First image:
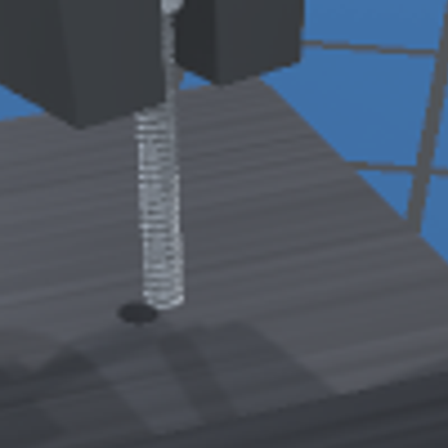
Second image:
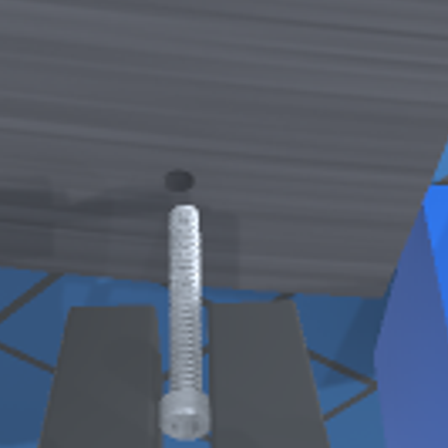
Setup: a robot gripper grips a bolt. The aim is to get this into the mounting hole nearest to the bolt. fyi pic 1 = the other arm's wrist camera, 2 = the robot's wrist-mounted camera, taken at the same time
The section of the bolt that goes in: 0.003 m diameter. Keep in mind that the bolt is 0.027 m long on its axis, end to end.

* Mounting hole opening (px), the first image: (138,313)
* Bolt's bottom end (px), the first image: (163,301)
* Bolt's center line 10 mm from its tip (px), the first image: (159,182)
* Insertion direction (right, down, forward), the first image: [-0.05, 0.92, 0.39]
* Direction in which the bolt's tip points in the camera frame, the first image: [0.01, 0.94, 0.34]
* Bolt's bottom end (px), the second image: (184,214)
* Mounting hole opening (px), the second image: (178,181)
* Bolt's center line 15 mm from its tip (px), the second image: (185,325)
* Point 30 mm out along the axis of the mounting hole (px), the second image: (185,432)
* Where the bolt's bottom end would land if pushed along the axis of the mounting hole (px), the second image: (184,198)
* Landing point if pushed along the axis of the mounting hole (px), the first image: (163,325)
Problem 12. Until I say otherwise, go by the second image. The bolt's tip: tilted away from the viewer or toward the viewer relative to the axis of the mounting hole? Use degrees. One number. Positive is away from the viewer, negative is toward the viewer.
4
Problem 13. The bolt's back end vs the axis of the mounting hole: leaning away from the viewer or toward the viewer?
Toward
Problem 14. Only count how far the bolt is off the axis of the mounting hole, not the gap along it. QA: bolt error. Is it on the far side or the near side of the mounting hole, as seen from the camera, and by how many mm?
Far side, 3 mm
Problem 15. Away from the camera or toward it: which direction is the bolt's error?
Away from the camera.
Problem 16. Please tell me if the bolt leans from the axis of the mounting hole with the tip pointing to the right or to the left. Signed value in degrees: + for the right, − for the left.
1
